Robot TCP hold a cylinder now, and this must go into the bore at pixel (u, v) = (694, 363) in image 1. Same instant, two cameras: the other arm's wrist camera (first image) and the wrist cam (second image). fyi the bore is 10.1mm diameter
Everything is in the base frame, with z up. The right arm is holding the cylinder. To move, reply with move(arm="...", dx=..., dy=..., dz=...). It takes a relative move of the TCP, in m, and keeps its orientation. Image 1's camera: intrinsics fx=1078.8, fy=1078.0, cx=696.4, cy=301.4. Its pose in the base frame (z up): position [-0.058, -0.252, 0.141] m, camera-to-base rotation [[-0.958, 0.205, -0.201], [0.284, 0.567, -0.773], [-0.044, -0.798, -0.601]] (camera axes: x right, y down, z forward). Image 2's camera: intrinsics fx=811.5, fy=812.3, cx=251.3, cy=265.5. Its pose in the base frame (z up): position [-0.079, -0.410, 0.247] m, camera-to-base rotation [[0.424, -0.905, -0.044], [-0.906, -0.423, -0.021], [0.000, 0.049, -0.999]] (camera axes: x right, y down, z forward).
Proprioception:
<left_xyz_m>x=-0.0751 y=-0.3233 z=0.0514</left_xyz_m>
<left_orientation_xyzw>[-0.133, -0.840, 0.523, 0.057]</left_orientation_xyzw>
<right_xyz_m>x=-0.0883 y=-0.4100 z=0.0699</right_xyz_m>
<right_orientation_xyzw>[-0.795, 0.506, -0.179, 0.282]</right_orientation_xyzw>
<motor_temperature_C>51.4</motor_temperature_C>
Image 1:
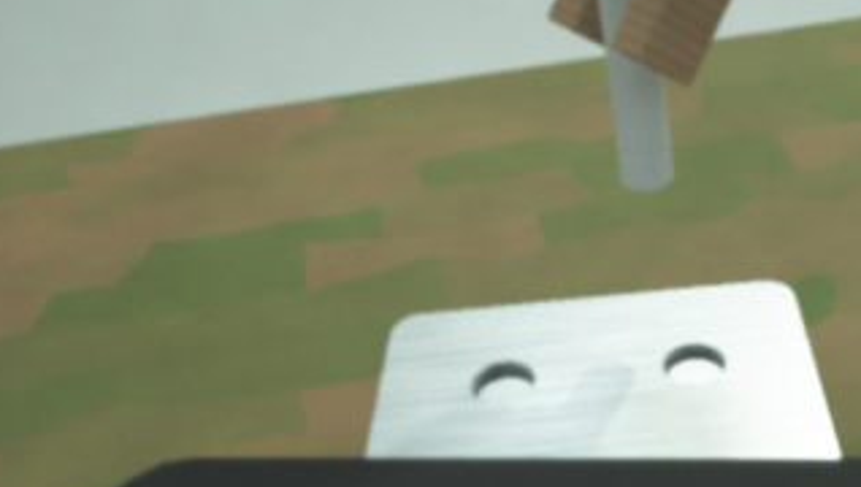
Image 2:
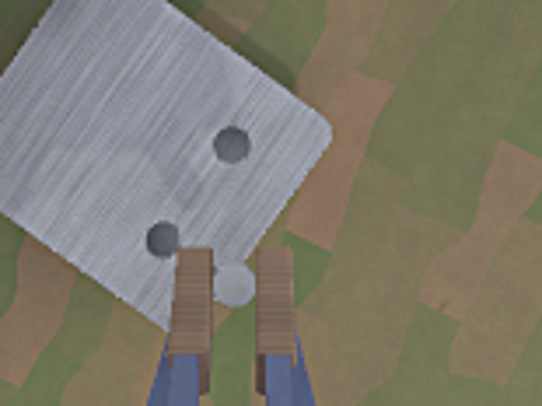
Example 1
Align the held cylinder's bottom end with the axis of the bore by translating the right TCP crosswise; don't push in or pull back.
move(arm="right", dx=-0.0008, dy=0.0222, dz=0.0000)
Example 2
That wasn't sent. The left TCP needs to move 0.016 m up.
move(arm="left", dx=0.0000, dy=0.0000, dz=0.0160)
